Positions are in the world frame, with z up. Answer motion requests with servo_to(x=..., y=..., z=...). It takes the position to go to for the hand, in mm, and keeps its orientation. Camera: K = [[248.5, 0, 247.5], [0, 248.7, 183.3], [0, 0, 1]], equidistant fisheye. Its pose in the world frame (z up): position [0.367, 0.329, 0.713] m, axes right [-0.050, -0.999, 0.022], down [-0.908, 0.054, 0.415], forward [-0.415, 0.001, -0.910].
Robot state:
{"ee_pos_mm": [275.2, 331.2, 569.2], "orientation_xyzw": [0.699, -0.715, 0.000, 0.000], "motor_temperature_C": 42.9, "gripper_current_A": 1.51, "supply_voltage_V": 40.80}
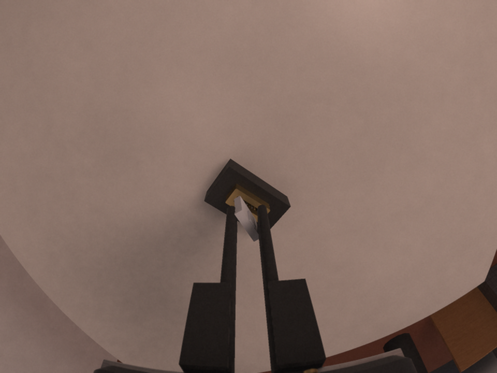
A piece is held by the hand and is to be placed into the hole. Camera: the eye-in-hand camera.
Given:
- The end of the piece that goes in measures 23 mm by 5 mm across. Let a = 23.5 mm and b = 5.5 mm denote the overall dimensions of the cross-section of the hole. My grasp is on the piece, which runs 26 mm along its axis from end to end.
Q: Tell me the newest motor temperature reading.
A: 42.9 C
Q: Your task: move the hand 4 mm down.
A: servo_to(x=275.2, y=331.2, z=565.2)
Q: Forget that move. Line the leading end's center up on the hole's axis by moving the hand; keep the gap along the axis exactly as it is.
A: servo_to(x=273.4, y=329.0, z=569.2)
